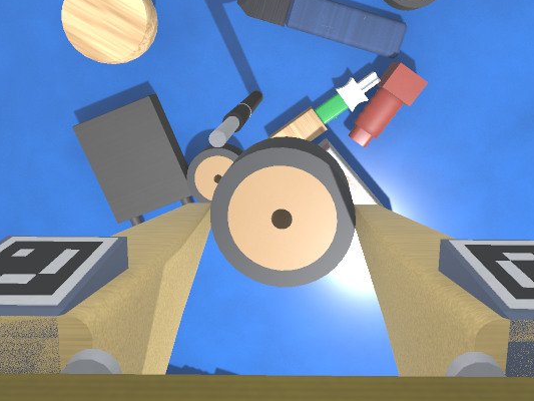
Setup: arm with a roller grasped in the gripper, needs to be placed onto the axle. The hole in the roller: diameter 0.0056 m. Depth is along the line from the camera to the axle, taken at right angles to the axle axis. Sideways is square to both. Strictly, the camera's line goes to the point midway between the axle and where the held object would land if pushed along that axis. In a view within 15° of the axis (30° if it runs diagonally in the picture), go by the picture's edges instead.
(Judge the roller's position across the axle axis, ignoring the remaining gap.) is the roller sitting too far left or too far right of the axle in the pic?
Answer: too far right
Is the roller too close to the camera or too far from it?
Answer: Too far
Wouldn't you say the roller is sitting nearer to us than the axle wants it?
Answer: No
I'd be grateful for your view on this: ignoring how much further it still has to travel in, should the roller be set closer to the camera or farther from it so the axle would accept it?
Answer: closer
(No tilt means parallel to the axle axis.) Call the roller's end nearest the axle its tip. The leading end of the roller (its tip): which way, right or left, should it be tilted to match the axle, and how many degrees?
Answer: Left, 3°
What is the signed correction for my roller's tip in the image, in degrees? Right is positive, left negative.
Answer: -3°
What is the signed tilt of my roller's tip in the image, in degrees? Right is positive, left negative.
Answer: 3°
